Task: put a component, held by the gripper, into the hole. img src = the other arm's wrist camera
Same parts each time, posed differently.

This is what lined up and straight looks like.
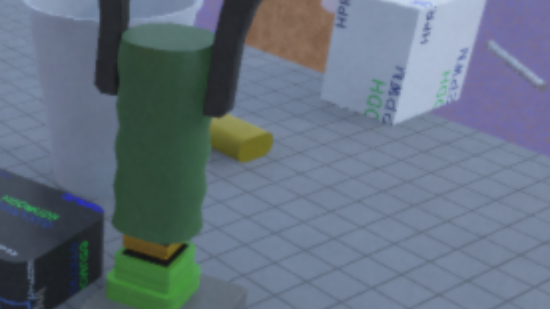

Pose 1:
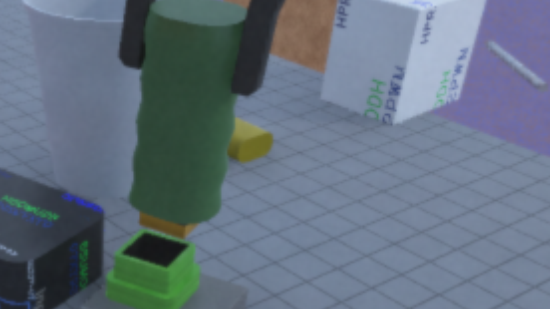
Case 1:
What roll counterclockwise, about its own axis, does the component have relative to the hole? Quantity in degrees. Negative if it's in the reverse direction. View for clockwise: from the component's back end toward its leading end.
0
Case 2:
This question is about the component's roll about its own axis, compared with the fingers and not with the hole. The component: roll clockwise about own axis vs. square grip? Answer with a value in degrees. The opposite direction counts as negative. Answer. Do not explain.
0
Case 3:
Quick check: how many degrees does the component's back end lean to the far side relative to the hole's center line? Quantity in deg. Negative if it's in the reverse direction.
-1
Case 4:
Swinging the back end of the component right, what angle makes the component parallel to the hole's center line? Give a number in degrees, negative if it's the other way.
-2
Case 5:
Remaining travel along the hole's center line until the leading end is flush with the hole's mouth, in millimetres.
8.5 mm

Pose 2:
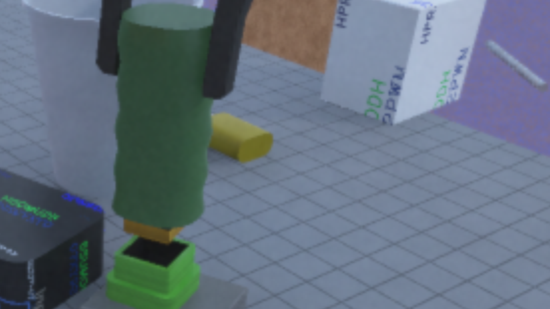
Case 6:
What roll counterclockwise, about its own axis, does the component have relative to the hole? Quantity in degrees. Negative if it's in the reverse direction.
+2
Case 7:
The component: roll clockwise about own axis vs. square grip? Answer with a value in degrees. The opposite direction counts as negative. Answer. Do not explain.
-6
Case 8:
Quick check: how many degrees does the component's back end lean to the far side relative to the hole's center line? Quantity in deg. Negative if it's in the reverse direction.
0
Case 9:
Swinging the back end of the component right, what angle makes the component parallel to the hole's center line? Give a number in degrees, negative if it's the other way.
0
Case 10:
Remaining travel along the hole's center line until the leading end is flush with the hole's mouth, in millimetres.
6.8 mm

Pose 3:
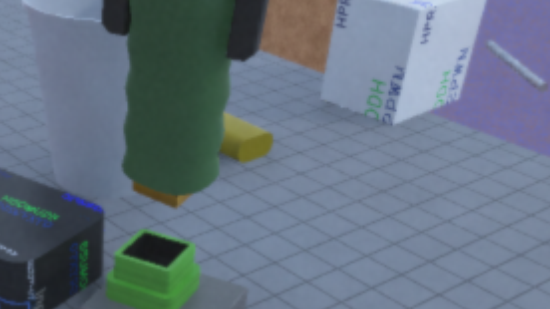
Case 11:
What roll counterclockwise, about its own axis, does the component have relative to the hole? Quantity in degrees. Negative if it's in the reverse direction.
-6
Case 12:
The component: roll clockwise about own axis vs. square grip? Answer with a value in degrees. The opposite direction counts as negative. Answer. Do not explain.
+10
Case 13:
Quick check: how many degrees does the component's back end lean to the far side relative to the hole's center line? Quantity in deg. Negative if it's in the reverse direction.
-9
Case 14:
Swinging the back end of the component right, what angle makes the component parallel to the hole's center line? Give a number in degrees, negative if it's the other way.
-1
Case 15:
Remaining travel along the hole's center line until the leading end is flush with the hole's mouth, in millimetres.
20.3 mm

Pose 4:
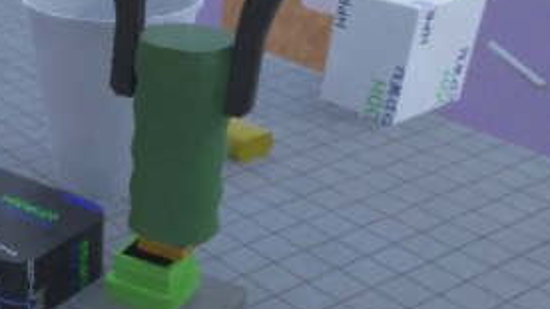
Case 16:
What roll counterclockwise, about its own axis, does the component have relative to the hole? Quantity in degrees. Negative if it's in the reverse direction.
-2
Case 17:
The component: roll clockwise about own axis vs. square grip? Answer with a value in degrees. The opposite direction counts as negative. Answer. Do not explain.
+4
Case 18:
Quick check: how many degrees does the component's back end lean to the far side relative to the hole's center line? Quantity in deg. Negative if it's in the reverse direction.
0
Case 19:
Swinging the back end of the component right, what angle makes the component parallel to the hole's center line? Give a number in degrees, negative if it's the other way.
0
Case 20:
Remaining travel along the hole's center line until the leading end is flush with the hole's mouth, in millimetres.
2.5 mm

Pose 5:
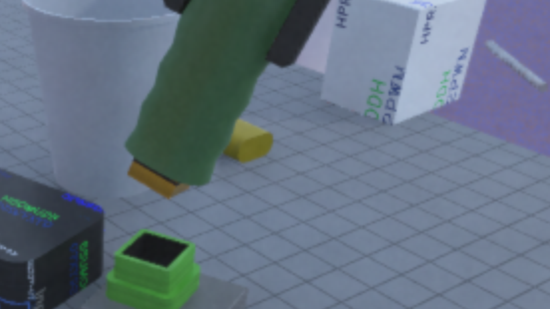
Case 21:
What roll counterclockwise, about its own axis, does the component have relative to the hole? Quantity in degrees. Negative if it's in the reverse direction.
+1
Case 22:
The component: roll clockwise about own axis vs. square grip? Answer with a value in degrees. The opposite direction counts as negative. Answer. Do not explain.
-1
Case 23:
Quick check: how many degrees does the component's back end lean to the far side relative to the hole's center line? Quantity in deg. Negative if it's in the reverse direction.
+5
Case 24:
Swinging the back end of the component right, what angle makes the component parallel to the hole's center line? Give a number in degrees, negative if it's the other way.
-21
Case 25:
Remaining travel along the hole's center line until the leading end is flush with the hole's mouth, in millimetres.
18.8 mm

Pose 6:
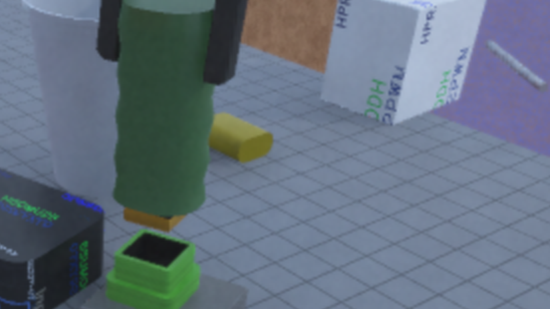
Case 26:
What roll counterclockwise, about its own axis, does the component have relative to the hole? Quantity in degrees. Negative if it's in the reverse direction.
0
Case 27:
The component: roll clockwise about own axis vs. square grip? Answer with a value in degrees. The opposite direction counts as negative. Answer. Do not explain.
-4
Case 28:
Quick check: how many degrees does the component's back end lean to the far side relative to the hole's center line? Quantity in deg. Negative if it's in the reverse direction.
0
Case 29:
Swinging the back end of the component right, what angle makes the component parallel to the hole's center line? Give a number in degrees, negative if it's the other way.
0
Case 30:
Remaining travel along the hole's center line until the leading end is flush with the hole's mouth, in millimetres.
10.2 mm
